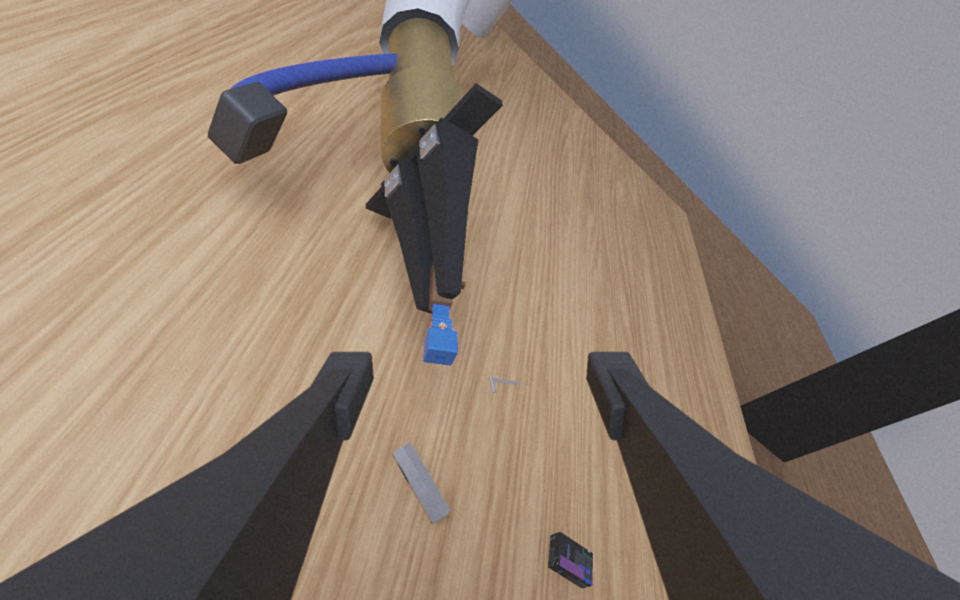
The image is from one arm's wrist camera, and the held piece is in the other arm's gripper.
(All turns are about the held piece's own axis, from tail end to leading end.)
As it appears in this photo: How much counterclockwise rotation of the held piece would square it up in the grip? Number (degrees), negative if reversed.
-23
